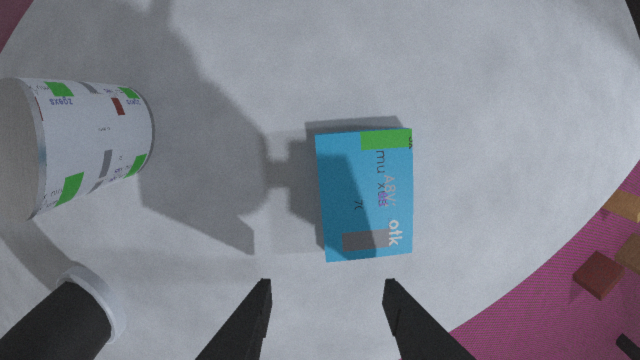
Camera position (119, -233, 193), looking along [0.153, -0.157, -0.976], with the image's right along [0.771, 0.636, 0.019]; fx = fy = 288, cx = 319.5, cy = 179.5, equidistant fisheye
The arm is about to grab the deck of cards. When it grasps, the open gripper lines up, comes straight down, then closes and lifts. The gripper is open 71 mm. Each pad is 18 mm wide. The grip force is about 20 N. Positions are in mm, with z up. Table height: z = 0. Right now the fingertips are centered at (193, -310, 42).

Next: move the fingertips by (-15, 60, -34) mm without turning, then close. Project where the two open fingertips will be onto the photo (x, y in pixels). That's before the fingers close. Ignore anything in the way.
(313, 193) and (415, 194)

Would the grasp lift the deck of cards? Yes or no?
Yes
